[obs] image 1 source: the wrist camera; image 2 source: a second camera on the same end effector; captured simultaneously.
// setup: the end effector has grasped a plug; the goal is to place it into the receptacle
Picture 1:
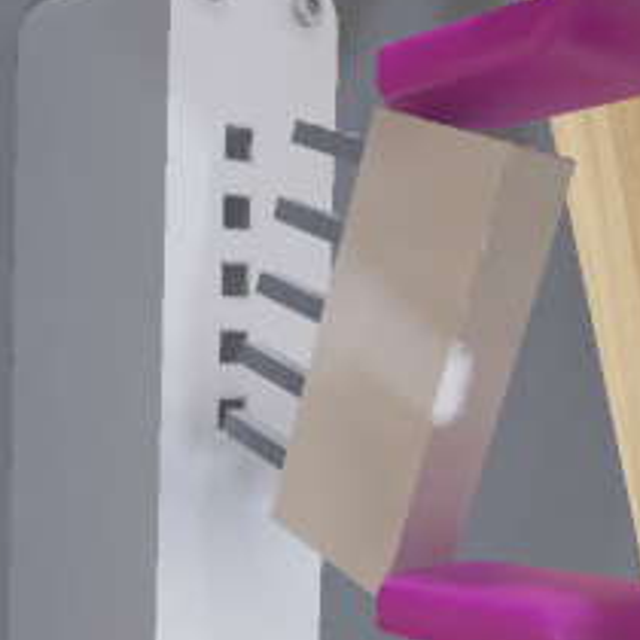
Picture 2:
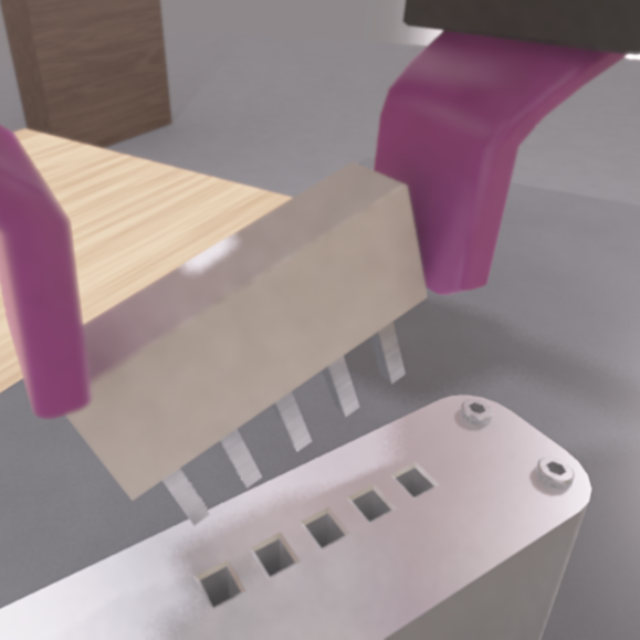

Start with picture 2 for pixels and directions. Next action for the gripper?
Swing the plug's rear end 14.4° to the right and 10.4° away from the viewer, pivoting on its leading end. Move the plug 3.6 mm to the right and 3.8 mm toward the viewer. Then guide it straight in.

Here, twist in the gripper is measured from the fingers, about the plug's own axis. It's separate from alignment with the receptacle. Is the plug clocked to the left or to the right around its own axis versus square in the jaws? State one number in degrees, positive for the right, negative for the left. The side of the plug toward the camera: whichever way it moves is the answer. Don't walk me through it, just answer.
0.0
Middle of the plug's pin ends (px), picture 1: x=266, y=281
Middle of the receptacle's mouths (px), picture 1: x=237, y=280
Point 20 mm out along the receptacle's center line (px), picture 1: x=354, y=277
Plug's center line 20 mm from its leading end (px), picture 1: x=391, y=343
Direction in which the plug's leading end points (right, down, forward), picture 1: [-0.63, -0.36, 0.68]
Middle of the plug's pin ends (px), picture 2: x=299, y=440
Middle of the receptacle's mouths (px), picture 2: x=324, y=527
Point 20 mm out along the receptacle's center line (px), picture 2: x=329, y=417
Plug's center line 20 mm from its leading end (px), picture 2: x=255, y=338
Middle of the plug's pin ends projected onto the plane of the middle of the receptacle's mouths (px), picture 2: x=299, y=501
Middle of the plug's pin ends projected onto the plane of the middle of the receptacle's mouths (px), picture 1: x=201, y=283

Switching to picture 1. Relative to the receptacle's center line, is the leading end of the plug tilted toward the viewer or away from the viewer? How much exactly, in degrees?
1.7° away
